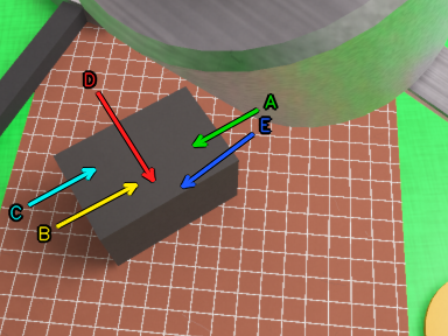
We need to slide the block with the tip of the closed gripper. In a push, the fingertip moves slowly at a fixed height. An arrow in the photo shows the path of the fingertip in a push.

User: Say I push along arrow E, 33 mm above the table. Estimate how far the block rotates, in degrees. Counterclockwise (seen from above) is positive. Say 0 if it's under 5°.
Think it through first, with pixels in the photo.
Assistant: The push goes from [252, 134] to [183, 186].
In the photo, it goes mostly left.
The center of mass is at [151, 176].
The push's line passes below the center of mass.
Pushing left, below the center of mass, turns it clockwise.
Answer: -21
